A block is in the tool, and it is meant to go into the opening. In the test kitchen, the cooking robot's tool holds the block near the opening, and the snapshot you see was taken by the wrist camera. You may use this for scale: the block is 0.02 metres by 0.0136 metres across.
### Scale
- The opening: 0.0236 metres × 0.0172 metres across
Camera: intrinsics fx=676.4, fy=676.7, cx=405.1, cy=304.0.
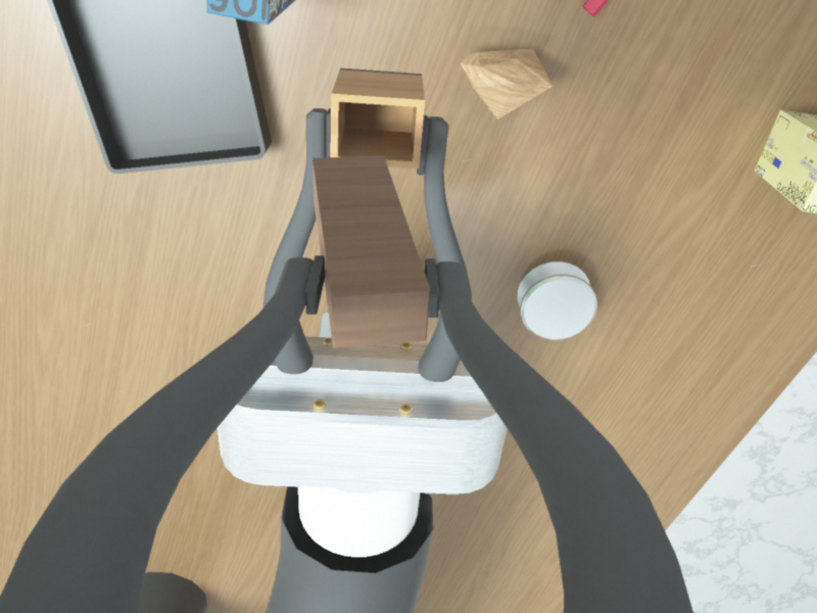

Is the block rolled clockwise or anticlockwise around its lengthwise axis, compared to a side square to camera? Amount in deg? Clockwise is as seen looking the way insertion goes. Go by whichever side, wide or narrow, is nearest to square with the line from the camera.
Clockwise, 11°
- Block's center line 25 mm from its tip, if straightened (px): [341, 215]
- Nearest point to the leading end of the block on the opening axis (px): [373, 156]
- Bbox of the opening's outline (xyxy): [337, 101, 416, 161]
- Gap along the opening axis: 22 mm
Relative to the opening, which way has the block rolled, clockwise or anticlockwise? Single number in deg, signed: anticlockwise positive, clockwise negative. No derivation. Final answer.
+2
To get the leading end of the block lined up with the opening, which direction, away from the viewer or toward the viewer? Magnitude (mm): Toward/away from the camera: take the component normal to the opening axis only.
Toward, 8 mm
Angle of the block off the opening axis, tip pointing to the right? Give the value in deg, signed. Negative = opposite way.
-10
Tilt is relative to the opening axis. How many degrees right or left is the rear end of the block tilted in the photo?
10° right.
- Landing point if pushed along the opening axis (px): [353, 152]
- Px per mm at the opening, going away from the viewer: 3.2
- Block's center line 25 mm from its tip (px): [358, 221]
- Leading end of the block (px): [348, 178]
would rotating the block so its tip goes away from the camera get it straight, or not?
yes
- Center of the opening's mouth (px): [376, 132]
